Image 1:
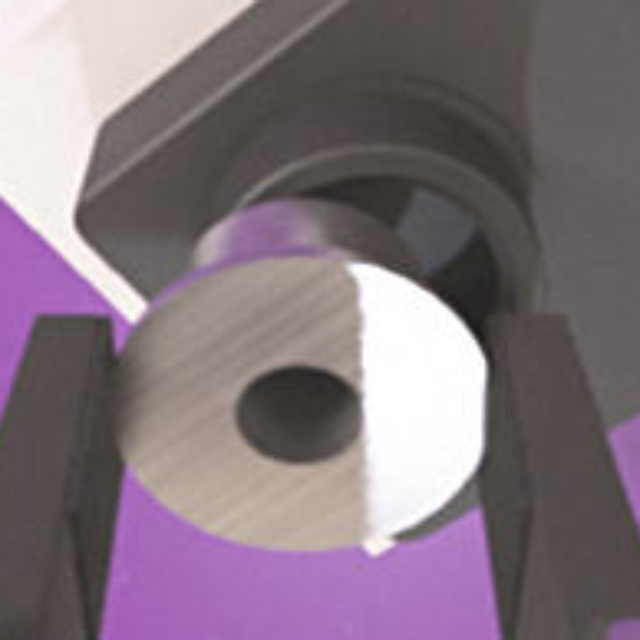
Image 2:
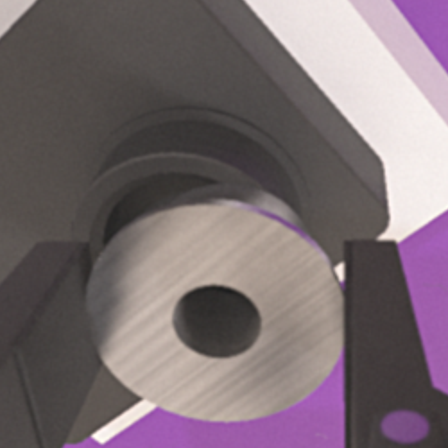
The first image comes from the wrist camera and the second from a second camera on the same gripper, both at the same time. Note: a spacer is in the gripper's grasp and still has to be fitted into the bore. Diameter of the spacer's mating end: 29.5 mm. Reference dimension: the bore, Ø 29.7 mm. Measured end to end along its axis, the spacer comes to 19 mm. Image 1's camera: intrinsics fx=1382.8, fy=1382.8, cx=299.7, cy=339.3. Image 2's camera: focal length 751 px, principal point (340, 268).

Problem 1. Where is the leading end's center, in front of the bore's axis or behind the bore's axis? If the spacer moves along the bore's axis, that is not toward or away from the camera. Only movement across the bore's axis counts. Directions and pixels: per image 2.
In front
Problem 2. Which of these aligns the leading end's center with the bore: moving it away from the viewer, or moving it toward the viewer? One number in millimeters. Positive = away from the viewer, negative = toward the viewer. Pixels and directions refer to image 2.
3
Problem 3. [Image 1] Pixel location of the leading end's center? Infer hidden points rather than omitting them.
(302, 308)
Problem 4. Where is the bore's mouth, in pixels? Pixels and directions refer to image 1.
(374, 303)
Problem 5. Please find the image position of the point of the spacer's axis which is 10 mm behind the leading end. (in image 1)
(301, 361)
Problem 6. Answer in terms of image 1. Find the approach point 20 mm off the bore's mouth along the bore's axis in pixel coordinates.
(381, 406)
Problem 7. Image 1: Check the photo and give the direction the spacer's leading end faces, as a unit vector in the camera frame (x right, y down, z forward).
[0.02, -0.60, 0.80]
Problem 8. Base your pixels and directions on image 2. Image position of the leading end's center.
(231, 260)
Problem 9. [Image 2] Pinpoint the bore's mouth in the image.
(185, 258)
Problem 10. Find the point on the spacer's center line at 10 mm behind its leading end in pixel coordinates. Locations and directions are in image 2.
(224, 290)
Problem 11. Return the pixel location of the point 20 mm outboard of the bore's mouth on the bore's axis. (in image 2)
(163, 327)
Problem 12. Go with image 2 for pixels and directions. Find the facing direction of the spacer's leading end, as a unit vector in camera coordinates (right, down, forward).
[-0.01, -0.50, 0.87]
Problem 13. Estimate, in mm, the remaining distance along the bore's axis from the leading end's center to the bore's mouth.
1 mm
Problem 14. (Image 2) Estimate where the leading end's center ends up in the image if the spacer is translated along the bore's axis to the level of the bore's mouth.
(232, 257)
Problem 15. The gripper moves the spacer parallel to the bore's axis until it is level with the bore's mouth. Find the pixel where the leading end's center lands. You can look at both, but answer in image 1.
(302, 303)
